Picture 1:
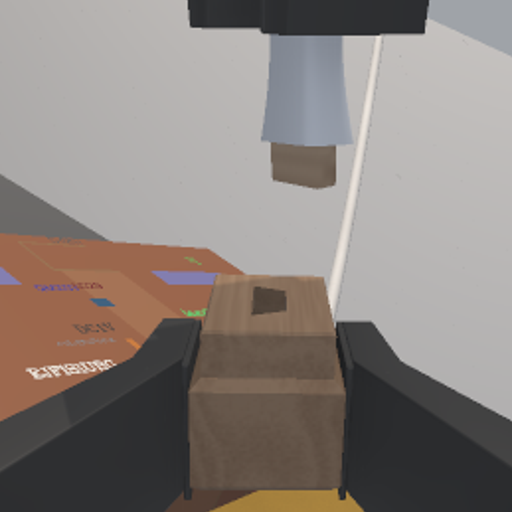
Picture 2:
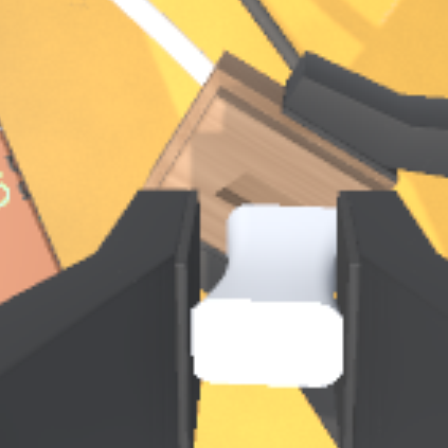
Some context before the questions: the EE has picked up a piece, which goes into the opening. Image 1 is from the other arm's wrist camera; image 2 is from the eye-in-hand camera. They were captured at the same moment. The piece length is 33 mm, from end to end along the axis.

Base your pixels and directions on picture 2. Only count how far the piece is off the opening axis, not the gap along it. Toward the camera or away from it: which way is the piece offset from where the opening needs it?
Toward

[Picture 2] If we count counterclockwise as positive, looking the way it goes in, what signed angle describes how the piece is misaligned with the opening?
31°

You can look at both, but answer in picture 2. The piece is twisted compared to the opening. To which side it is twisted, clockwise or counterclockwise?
Counterclockwise

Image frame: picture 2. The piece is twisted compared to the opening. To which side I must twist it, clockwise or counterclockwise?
Clockwise

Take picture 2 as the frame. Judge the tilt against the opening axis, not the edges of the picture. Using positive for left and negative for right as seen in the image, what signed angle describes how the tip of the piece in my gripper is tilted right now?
-3°

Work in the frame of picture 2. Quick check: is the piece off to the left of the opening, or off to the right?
It's off to the right.
